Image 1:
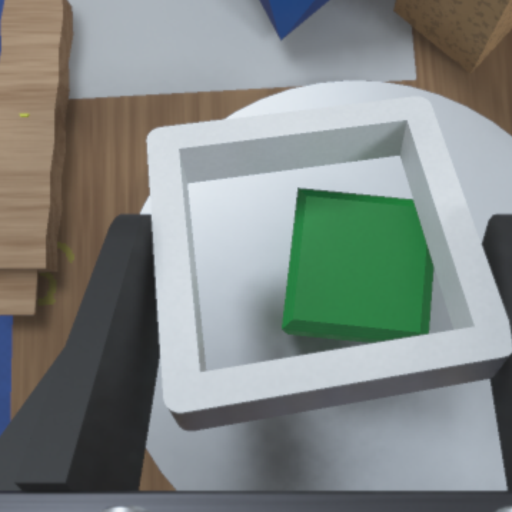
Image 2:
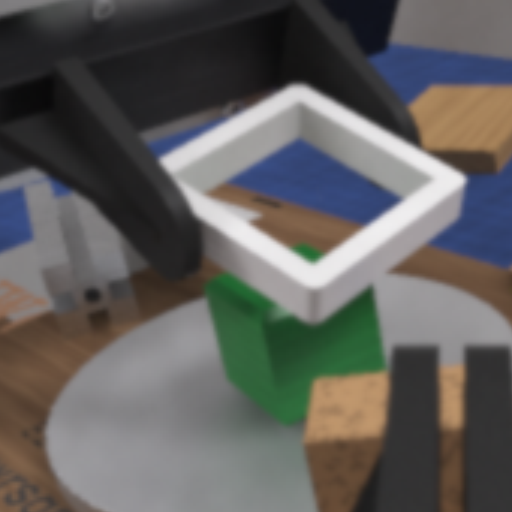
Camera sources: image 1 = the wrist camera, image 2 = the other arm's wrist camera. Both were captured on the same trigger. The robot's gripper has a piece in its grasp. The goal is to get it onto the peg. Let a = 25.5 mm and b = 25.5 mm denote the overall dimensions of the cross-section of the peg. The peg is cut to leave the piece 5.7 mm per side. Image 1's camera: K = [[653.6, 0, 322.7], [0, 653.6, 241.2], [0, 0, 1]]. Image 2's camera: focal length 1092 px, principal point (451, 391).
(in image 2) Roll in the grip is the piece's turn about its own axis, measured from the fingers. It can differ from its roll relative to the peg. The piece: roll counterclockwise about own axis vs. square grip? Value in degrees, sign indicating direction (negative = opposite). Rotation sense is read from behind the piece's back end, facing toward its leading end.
11

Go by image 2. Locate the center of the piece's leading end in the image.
(304, 213)

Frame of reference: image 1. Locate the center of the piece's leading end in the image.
(314, 262)

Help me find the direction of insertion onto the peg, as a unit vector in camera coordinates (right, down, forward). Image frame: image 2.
[0.10, 0.84, 0.53]

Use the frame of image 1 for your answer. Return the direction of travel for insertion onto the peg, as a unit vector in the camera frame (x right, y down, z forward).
[-0.01, 0.18, 0.98]

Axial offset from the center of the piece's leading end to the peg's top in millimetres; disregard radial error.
10 mm

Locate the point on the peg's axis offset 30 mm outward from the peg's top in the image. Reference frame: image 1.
(377, 229)

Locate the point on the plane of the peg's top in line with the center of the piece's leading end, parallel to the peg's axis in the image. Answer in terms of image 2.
(313, 258)

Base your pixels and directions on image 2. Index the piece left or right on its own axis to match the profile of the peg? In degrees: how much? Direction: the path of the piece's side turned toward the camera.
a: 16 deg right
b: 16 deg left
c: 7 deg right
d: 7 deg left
b

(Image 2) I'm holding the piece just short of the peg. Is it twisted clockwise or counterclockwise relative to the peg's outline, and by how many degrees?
Counterclockwise, 16 degrees.

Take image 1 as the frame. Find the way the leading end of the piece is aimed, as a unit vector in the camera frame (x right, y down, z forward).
[-0.03, 0.51, 0.86]

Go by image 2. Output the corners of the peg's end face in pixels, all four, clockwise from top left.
(213, 277), (304, 242), (358, 272), (263, 311)

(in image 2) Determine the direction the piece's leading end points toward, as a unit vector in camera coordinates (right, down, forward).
[-0.12, 0.66, 0.74]

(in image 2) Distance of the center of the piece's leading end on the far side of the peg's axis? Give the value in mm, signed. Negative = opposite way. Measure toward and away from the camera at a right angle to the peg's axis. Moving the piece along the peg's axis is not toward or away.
5

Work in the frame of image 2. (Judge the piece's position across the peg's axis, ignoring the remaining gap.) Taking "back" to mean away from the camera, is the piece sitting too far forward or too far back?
too far back

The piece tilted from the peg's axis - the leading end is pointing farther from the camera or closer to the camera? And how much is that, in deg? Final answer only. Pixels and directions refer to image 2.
Farther, 18 deg

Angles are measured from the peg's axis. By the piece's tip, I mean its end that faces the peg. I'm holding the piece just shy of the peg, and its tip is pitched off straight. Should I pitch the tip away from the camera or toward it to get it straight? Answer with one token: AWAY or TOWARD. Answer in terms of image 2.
TOWARD

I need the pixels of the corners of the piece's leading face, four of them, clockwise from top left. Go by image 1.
(157, 164), (419, 131), (501, 377), (176, 434)

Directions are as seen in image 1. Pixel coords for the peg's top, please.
(362, 263)

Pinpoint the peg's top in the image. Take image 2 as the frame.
(285, 275)

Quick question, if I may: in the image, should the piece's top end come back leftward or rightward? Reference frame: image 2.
It should come back 9° leftward.

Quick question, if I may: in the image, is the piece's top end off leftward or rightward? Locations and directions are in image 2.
It is off 9° rightward.

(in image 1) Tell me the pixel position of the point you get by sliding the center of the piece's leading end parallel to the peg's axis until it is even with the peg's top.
(315, 270)

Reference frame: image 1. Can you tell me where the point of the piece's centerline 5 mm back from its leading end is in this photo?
(315, 246)

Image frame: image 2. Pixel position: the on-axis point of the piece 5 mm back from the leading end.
(305, 194)

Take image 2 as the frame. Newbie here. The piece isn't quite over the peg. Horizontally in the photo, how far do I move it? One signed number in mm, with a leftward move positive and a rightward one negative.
+6 mm
